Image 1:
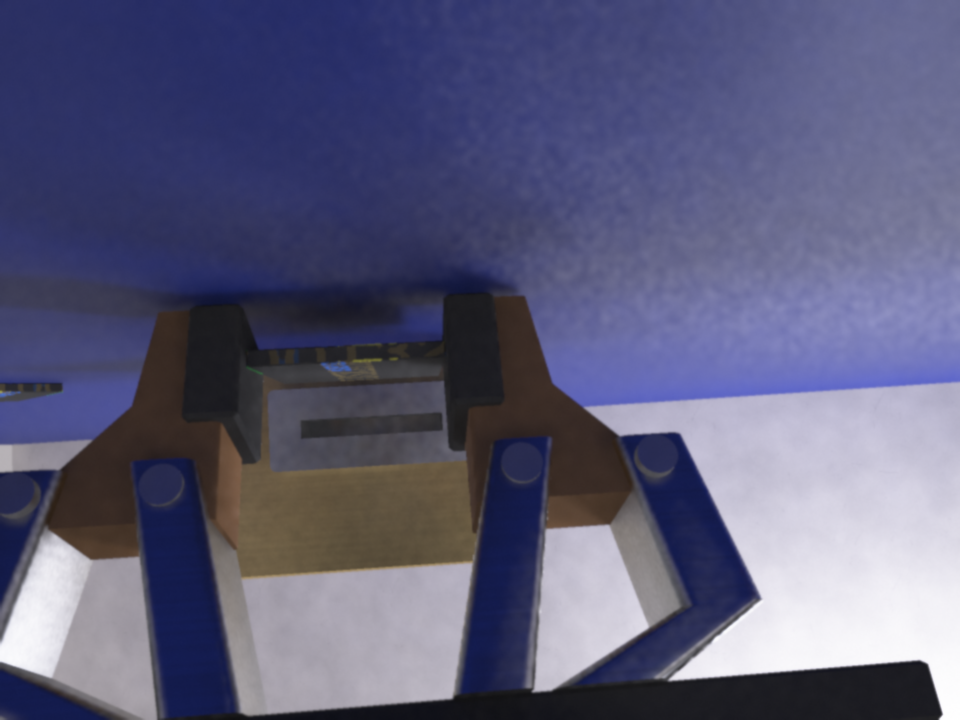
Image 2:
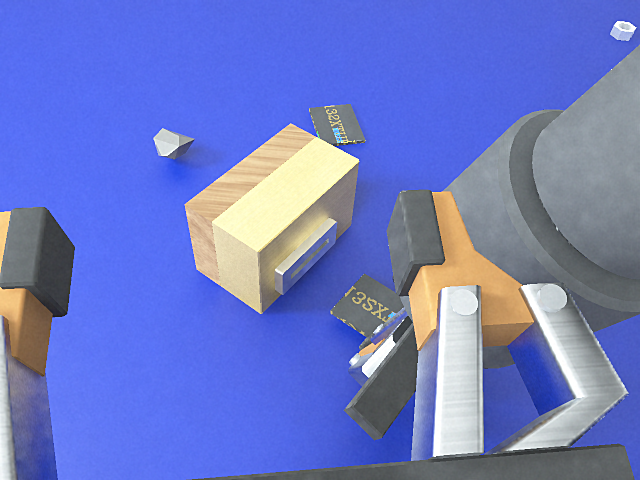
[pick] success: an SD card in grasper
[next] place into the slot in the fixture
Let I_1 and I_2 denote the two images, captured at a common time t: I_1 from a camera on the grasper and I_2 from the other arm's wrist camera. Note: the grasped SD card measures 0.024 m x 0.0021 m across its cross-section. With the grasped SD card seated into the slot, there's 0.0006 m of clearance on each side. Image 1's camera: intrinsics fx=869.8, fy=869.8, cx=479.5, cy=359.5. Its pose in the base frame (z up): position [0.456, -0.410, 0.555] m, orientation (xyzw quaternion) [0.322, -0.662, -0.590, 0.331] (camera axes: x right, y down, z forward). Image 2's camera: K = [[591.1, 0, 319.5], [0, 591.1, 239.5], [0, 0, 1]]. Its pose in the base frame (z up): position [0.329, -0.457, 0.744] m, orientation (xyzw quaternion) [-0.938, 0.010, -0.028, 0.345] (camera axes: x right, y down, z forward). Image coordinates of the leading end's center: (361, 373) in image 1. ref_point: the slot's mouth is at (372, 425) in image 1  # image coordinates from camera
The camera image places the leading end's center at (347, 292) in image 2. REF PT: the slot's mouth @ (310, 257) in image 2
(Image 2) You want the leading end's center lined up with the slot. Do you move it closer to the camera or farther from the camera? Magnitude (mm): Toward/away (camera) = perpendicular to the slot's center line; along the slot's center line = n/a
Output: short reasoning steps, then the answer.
Leading end at (347, 292), slot at (310, 257)
Gap along the axis ≈ 19.4 mm
Pushed straight in, it lands at (310, 269)
Its miss has a component of 5.9 px farther from the camera
Scale that way ≈ 0.85 px/mm
Offset = 5.9 / 0.85 = 6.9 mm
=> Closer, 6.9 mm
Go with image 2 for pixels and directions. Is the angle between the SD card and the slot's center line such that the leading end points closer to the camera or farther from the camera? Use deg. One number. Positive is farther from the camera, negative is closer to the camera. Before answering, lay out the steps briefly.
Leading end at (347, 292)
20 mm back along its center line: (388, 318)
If it were straight, that would be at (388, 318)
The difference has a component of 0.0 px farther from the camera
At about 0.52 px/mm, that's 0.0 / 0.52 = 0.0 mm
Its tail end leans asin(0.0 / 20) = 0° that way
=> 0
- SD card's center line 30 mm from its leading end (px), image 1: (347, 355)
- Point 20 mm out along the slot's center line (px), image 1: (366, 423)
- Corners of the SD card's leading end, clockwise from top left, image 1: (284, 370), (437, 362), (438, 375), (284, 384)
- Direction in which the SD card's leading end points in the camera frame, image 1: [-0.08, 0.09, 0.99]
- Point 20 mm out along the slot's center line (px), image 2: (349, 282)
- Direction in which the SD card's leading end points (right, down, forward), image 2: [-0.80, -0.48, 0.36]
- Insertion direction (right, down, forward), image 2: [-0.80, -0.48, 0.36]
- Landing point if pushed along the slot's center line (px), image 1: (368, 381)
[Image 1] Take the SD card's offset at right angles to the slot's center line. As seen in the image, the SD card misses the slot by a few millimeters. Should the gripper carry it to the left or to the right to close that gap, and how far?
To the right, 0.8 mm
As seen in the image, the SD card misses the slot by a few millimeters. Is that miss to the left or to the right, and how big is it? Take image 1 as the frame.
To the left, 0.8 mm
